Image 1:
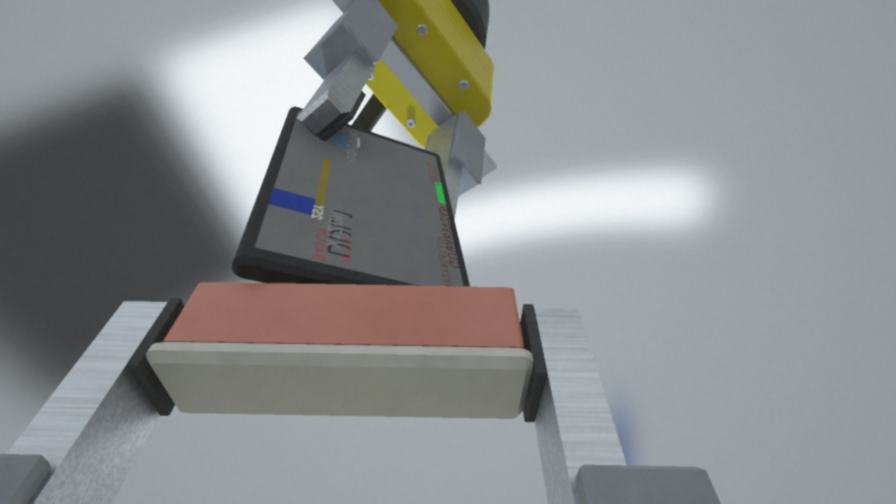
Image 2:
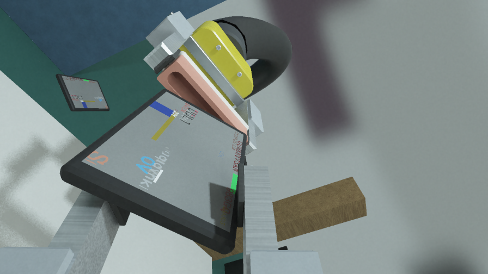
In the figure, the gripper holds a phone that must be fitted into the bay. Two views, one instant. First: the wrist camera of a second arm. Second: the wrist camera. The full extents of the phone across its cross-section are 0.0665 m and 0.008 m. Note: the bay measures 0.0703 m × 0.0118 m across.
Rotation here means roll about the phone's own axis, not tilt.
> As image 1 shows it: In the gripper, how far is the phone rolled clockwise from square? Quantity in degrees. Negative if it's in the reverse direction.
-28.5
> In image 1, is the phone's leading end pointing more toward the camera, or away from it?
Toward
